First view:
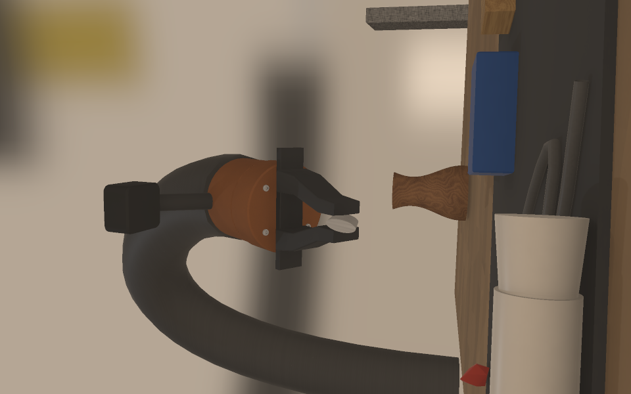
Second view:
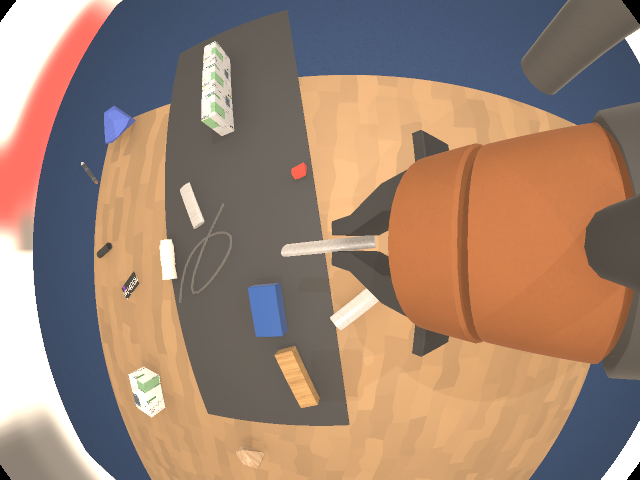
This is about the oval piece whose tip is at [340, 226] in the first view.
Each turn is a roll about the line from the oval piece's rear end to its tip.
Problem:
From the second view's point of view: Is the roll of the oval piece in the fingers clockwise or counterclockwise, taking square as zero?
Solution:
counterclockwise

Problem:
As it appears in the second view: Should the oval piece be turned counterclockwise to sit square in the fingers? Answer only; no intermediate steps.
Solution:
no

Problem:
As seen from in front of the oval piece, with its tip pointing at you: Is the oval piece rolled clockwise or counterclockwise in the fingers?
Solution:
clockwise
